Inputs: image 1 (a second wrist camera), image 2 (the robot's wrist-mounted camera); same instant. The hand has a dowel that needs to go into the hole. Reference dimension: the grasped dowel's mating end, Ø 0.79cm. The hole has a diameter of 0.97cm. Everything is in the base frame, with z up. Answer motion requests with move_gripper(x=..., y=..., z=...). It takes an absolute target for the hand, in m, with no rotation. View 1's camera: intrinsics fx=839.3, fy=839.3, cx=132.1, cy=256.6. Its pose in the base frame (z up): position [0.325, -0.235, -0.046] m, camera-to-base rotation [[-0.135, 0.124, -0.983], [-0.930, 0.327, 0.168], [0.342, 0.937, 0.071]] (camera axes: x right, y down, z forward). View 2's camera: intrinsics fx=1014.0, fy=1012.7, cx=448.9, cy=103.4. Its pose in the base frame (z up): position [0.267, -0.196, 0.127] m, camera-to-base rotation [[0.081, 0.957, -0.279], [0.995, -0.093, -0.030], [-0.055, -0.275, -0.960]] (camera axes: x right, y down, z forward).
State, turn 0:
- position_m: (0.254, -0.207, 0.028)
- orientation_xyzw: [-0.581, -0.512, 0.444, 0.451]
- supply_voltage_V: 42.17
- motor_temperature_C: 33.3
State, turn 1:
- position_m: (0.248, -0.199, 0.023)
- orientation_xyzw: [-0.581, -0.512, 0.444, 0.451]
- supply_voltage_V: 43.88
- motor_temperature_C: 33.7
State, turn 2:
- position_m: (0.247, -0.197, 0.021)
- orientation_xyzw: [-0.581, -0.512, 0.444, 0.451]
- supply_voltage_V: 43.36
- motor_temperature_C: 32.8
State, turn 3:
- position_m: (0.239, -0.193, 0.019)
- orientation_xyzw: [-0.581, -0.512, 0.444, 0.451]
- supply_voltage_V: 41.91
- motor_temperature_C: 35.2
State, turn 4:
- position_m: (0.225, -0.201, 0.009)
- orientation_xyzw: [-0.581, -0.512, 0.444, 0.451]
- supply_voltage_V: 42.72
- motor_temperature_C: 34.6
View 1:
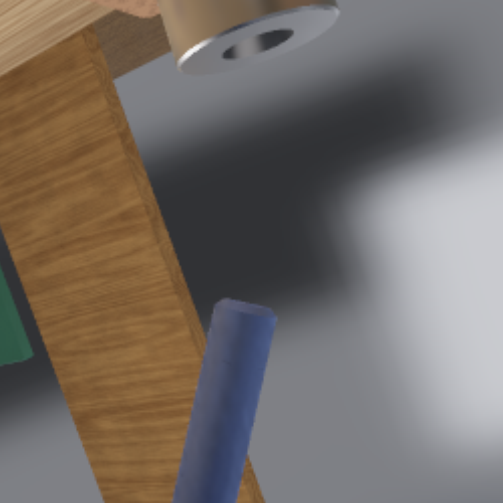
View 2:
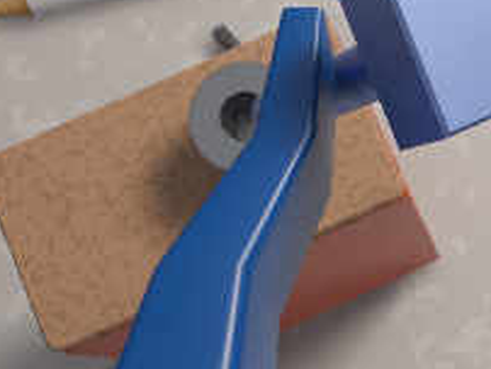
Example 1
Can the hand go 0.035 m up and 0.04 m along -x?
move_gripper(x=0.185, y=-0.201, z=0.044)
